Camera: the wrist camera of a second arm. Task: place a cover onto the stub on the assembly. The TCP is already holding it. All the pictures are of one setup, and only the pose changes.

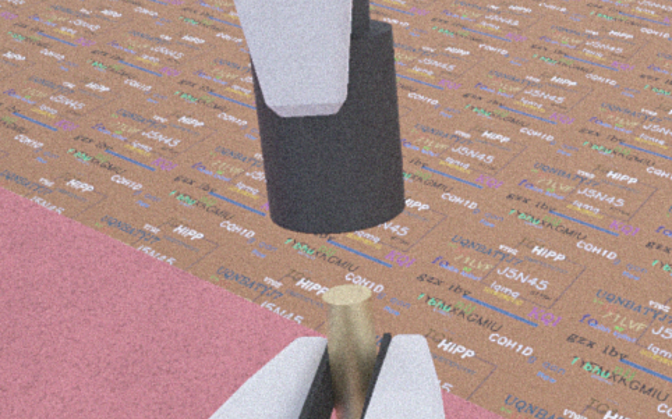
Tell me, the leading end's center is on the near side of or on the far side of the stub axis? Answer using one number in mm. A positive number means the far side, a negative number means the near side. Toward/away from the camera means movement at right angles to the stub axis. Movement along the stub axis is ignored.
0

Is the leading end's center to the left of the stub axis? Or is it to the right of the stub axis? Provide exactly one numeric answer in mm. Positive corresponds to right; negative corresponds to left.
0

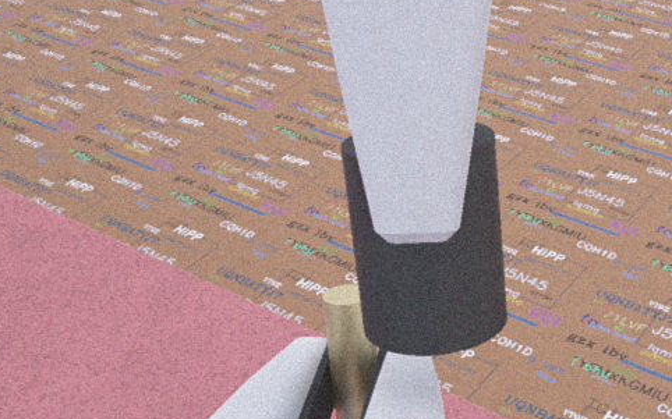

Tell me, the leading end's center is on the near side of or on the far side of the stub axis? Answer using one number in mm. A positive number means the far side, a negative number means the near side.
-15

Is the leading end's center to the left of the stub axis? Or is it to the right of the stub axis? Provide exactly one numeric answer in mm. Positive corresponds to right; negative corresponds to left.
12

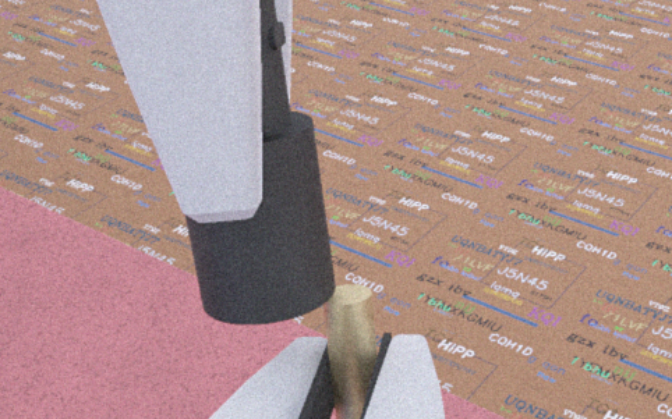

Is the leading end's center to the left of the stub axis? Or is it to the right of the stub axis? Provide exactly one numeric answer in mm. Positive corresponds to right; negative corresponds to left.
-11

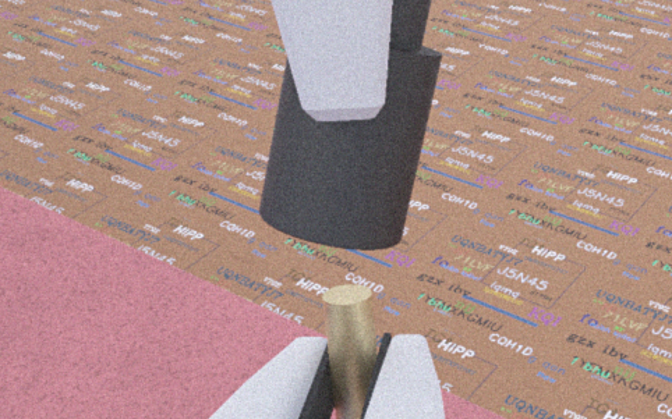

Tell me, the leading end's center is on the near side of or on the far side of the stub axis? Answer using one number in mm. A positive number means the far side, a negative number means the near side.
-9

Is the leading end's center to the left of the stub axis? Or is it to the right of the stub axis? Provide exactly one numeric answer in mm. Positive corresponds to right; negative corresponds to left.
-1

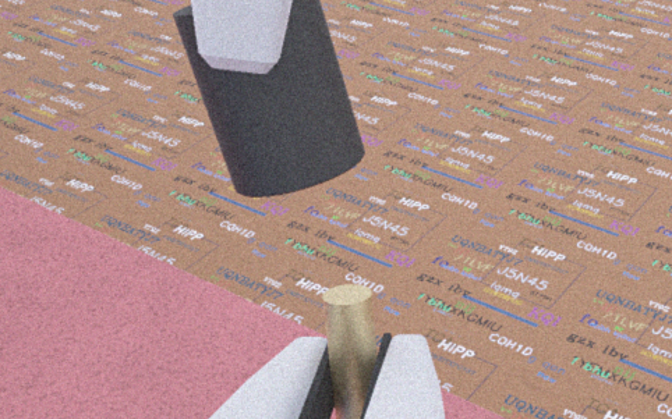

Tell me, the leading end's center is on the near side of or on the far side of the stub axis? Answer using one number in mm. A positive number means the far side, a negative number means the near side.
4

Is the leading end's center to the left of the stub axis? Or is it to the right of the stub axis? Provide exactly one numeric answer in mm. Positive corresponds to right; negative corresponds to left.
-5

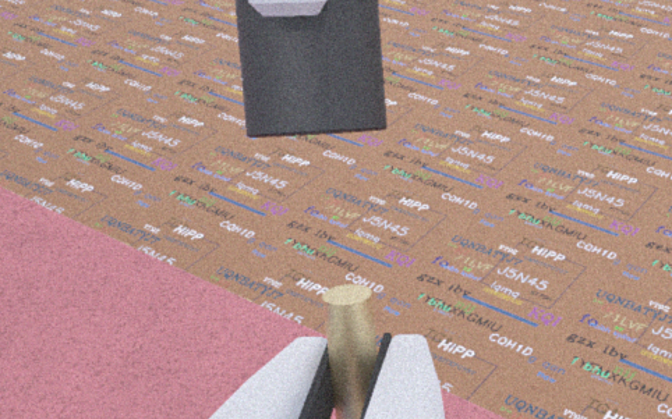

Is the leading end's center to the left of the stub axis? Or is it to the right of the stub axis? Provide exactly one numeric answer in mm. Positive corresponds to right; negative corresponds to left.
-2
